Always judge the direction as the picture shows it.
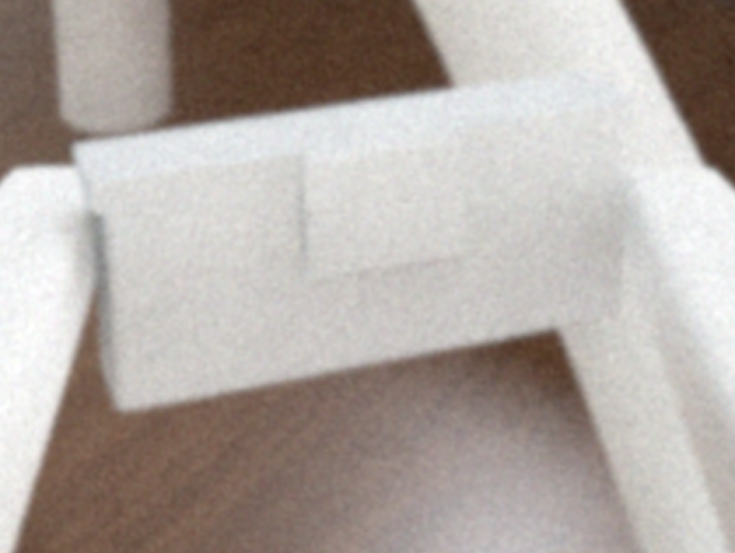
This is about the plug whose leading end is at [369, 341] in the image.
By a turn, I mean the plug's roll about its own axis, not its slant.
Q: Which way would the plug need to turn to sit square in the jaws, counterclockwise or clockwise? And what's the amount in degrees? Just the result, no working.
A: 18 degrees clockwise
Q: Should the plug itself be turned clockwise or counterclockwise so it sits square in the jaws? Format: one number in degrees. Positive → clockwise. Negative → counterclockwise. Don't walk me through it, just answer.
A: 18
